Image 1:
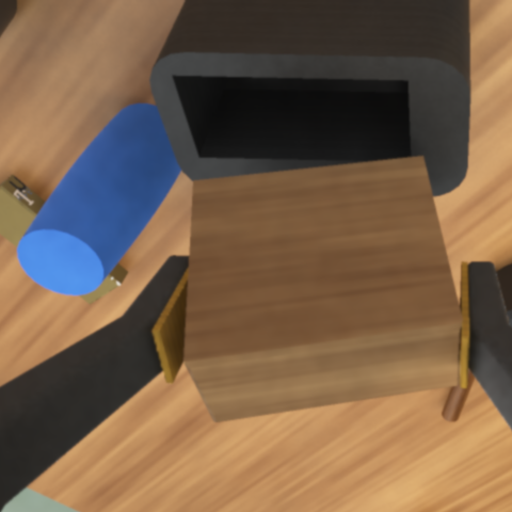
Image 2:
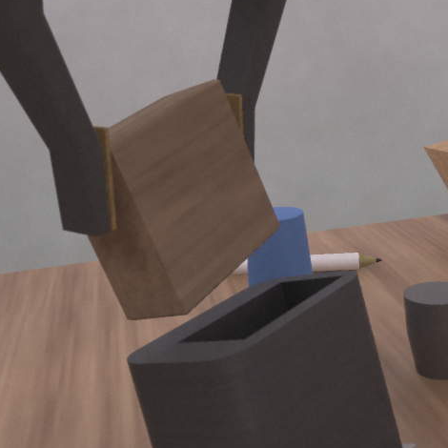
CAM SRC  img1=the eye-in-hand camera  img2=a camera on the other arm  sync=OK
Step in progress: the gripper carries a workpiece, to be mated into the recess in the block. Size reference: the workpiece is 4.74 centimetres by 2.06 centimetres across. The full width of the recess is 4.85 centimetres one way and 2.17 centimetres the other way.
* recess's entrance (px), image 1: (298, 121)
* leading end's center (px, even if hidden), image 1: (316, 200)
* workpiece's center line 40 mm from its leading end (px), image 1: (331, 350)
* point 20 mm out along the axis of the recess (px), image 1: (283, 183)
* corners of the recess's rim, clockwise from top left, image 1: (171, 75), (408, 80), (411, 161), (199, 157)
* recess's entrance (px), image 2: (264, 307)
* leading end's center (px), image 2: (208, 273)
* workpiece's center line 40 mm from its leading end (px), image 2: (148, 137)
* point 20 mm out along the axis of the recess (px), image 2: (245, 235)
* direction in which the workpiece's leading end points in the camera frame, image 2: [0.39, 0.89, 0.23]
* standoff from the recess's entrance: 0.0120 m
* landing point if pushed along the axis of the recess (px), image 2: (220, 315)
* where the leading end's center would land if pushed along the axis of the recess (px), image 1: (323, 164)

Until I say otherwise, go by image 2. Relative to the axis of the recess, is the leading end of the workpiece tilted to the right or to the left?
right

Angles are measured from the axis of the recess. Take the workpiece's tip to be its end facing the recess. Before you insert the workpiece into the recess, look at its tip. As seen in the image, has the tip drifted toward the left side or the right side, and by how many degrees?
The right side, 8 degrees

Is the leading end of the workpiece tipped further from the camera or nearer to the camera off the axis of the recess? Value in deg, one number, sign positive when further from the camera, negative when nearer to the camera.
8

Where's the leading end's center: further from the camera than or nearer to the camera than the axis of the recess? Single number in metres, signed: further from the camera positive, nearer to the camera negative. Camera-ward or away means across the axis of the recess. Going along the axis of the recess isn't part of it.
0.0048

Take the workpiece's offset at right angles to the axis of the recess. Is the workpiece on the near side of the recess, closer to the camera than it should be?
No

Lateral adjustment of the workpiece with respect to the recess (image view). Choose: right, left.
Right

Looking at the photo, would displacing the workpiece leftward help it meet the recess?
No
